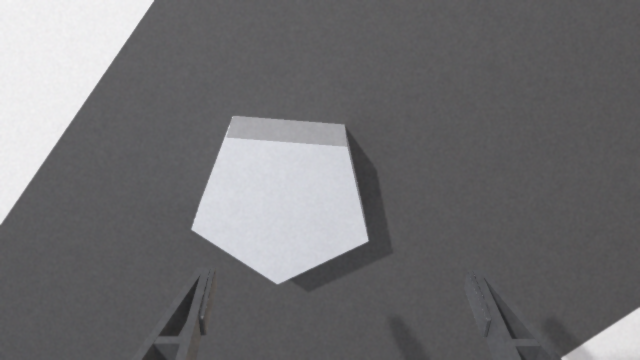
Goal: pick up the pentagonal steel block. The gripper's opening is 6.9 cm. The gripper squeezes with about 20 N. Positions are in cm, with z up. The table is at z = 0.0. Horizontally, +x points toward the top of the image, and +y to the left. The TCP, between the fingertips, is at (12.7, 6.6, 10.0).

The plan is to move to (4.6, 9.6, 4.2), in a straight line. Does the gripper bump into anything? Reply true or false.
false
